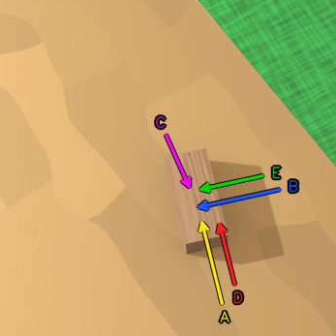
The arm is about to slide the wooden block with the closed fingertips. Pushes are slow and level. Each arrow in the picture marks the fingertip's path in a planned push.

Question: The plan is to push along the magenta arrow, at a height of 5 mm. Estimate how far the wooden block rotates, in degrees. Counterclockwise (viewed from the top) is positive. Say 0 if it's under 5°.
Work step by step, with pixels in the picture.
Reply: The push goes from (166, 135) to (189, 186).
In the picture, it goes mostly down.
The center of mass is at (196, 200).
The push's line passes through the center of mass.
Pushing down, through the center of mass, slides it with almost no turn.
Answer: 0
